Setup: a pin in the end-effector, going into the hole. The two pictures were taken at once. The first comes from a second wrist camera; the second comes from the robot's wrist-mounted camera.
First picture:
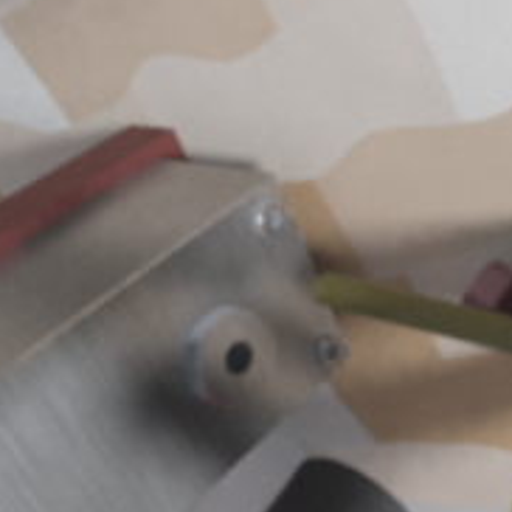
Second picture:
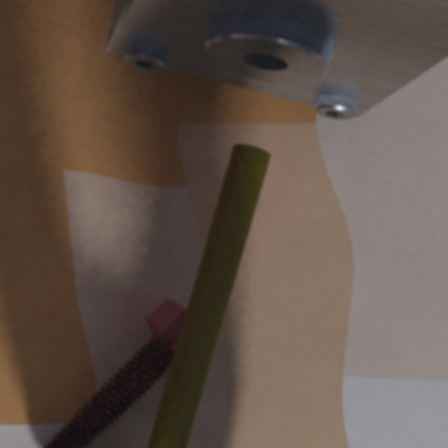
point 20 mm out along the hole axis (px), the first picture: (329, 380)
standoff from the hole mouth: 0.72 cm
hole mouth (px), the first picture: (239, 357)
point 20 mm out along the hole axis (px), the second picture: (231, 216)
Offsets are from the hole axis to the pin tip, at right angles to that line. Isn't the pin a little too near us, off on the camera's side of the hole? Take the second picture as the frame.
No
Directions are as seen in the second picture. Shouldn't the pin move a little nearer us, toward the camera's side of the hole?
Yes
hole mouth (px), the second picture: (265, 62)
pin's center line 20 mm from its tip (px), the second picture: (213, 286)
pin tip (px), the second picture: (252, 151)
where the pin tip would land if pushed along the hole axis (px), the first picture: (294, 283)
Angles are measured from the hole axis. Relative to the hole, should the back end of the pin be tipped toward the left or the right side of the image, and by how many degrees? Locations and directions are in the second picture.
Toward the right side, 4 degrees
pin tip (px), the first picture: (325, 289)
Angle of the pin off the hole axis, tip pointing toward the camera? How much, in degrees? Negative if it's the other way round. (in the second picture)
-1
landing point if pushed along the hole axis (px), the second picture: (263, 100)
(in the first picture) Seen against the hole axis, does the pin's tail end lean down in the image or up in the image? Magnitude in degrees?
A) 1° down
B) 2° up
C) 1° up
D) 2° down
D
